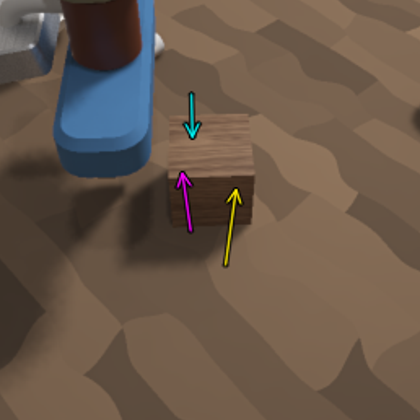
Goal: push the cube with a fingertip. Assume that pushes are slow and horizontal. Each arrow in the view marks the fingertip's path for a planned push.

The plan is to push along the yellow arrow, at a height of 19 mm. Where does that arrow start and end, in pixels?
From (225, 265) to (236, 189)

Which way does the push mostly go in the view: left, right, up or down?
up

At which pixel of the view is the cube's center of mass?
(210, 170)

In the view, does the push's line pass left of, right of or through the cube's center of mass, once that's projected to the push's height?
Right of it

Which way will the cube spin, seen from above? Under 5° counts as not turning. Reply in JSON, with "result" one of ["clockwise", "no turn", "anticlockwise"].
{"result": "anticlockwise"}
